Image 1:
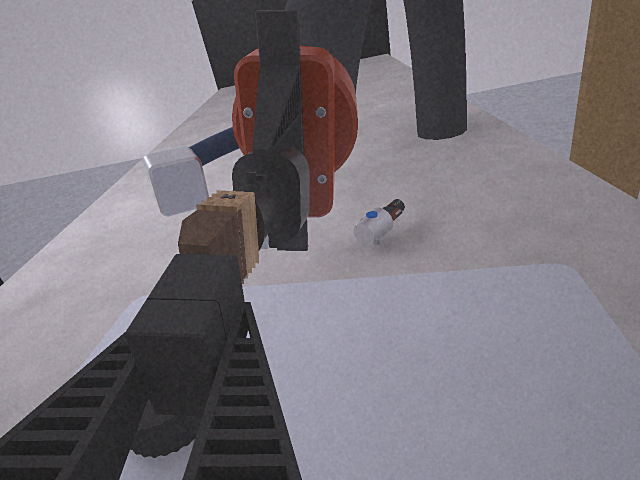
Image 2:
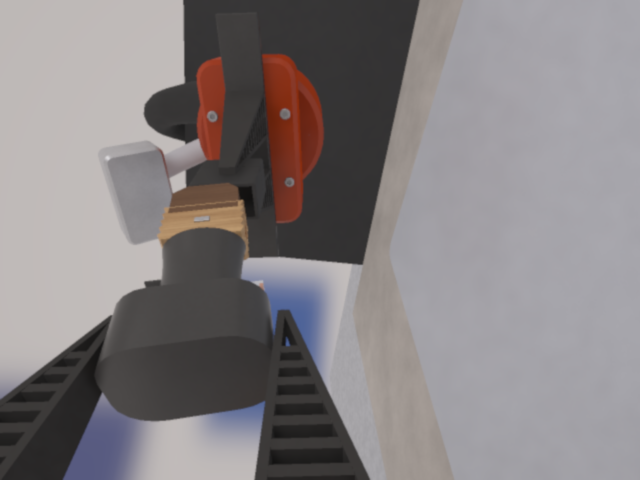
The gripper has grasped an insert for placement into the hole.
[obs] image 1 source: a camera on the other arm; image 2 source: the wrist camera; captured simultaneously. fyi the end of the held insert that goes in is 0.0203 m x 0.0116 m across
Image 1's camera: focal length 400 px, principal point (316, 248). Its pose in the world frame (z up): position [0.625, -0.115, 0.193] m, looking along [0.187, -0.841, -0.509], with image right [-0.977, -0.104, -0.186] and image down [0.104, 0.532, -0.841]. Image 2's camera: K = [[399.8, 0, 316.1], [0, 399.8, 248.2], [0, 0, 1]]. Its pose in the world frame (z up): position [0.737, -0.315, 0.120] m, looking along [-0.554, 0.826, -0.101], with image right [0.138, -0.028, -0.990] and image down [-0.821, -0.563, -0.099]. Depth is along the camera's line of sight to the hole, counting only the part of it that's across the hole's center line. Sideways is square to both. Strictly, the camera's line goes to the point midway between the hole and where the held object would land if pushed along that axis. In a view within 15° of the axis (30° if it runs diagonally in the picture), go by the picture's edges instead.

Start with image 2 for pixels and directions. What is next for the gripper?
Tilt the insert's back end 10.8° left and 2.2° closer to the camera, pivoting on its tip. Move the insert 5.6 mm right and 2.8 mm farther from the camera. Then guide it straight in.

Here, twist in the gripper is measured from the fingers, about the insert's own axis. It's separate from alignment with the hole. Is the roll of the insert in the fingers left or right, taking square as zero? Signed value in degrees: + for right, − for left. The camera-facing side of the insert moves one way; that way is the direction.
0.5

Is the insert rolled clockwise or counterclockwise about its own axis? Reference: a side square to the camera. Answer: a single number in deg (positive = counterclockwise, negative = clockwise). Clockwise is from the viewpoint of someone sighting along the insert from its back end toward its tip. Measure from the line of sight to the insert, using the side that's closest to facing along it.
14.8
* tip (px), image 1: (196, 270)
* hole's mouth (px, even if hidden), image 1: (214, 293)
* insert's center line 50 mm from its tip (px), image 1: (261, 205)
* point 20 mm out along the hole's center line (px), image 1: (233, 248)
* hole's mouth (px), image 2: (224, 202)
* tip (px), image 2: (209, 194)
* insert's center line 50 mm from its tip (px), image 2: (199, 302)
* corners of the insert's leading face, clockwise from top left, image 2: (186, 186), (228, 182), (231, 202), (191, 206)
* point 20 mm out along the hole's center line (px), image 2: (212, 230)
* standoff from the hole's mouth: 4.8 mm
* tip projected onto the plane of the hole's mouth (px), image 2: (212, 189)
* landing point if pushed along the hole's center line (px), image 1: (190, 282)
